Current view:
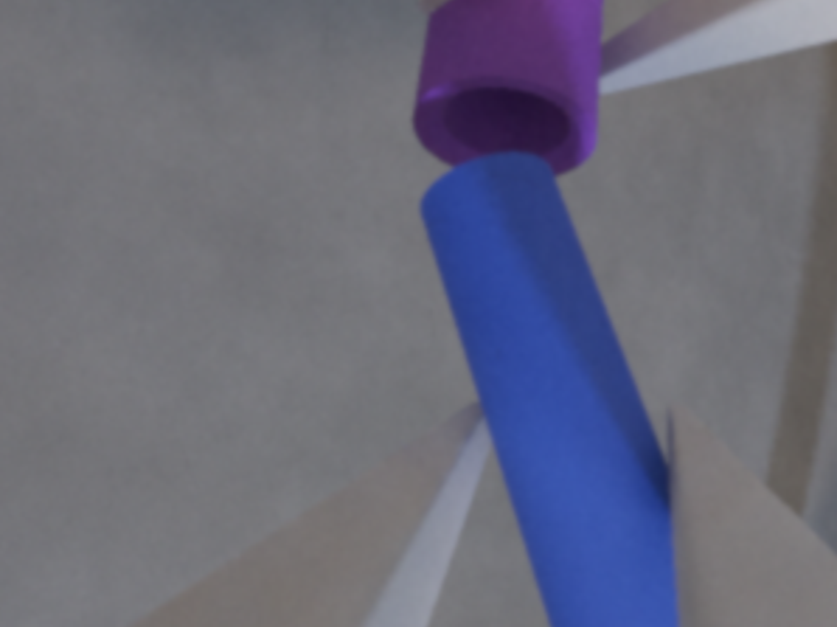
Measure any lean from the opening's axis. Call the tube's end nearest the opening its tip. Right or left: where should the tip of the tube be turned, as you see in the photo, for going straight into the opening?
right
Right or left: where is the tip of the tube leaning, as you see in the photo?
left
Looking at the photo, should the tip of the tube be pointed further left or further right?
It should be pointed further right.
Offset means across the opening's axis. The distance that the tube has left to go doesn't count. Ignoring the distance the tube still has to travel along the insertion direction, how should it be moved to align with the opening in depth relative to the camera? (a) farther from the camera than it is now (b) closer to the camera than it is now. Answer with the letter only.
a
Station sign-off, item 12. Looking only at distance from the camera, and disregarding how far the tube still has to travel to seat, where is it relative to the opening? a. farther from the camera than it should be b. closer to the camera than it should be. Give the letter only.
b
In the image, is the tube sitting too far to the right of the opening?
No
